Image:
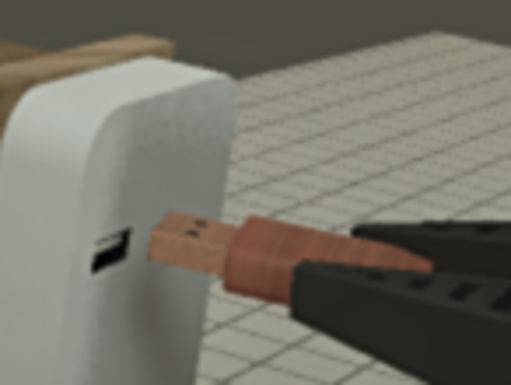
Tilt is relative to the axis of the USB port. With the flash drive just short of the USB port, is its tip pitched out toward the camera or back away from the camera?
Out toward the camera

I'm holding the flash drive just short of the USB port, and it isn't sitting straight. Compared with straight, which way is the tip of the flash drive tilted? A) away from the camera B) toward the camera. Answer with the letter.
B

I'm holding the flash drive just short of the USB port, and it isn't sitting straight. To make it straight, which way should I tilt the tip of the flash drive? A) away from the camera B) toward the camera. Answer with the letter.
A

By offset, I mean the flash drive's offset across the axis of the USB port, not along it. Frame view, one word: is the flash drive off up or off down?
up

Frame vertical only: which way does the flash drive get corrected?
Toward the bottom

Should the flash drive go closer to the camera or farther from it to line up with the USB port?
Closer
